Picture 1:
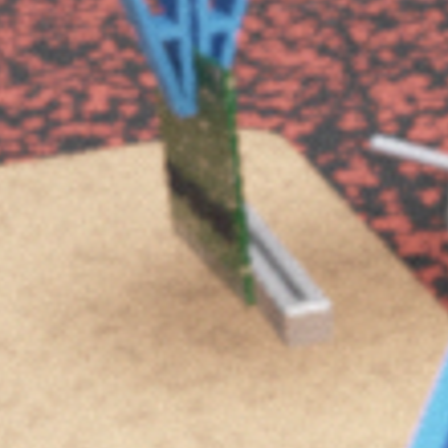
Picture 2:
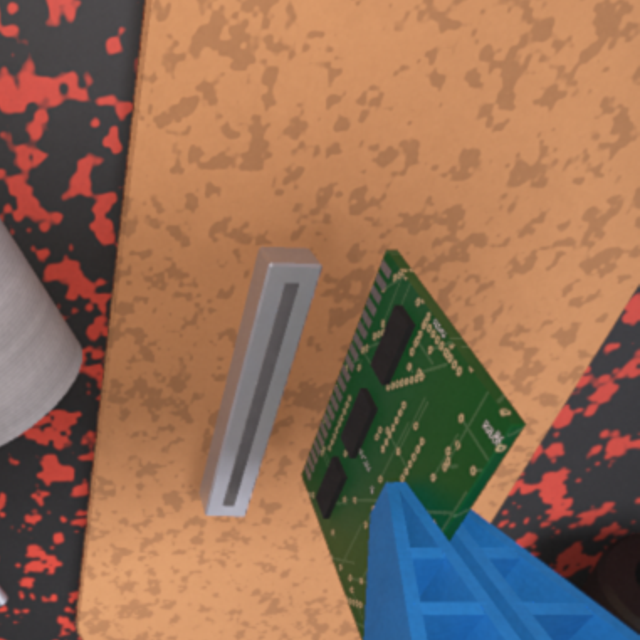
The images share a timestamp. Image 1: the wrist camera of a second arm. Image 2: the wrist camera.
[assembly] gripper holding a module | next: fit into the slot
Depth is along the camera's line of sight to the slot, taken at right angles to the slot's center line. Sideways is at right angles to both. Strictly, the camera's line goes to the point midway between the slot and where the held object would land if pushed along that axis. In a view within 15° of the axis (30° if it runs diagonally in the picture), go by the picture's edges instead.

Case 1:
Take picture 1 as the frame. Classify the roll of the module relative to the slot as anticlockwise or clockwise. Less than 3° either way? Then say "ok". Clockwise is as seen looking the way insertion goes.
ok
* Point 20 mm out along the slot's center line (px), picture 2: [285, 478]
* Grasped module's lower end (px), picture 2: [341, 377]
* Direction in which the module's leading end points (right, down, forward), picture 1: [0.07, 0.93, 0.35]
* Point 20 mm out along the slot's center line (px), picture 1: [256, 146]
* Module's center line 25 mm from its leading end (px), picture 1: [196, 128]
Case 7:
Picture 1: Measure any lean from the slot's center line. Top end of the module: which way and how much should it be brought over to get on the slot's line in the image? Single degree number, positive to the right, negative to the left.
2°
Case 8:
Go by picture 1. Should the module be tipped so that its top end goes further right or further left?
right
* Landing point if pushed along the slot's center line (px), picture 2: [337, 370]
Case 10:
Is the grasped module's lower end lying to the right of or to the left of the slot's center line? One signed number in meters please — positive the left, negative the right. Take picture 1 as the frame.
+0.0095
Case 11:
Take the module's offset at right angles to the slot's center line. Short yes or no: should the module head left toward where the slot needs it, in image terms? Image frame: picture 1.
No
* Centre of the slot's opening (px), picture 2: [256, 408]
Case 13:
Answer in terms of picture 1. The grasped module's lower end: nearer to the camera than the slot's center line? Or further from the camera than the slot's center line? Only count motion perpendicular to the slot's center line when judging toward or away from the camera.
Nearer
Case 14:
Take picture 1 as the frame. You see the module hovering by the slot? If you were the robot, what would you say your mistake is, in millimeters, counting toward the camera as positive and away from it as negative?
+10.8 mm
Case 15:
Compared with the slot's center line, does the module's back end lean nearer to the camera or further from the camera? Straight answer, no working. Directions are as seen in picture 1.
Further
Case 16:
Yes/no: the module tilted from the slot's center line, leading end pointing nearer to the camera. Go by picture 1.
Yes
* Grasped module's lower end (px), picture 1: [211, 266]
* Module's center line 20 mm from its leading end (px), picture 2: [381, 458]
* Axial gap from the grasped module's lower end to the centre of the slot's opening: 0.0024 m
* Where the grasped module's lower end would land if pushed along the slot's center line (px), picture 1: [212, 278]
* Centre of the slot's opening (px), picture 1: [263, 249]
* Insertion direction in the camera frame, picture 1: [0.03, 0.90, 0.44]
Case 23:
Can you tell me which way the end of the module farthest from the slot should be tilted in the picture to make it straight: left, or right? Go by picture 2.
Right
